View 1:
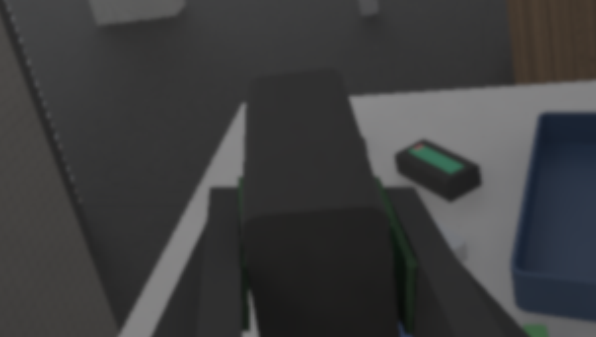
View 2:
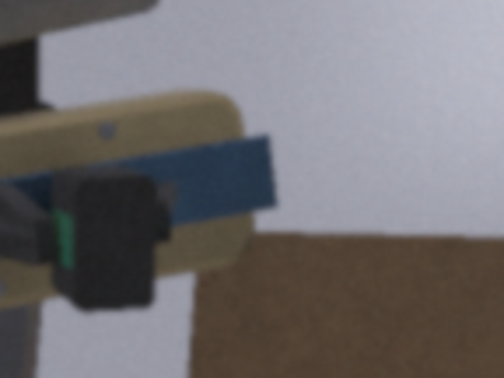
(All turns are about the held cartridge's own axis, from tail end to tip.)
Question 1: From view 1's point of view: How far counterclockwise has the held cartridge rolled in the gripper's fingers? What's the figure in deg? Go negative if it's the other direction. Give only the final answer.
7

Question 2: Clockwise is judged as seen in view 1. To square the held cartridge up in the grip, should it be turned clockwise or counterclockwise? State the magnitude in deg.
7° clockwise

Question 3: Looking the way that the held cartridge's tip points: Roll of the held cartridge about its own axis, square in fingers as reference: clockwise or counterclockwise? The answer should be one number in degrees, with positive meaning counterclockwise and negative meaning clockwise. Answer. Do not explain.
7

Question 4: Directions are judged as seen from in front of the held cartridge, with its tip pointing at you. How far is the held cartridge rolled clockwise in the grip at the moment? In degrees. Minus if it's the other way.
7
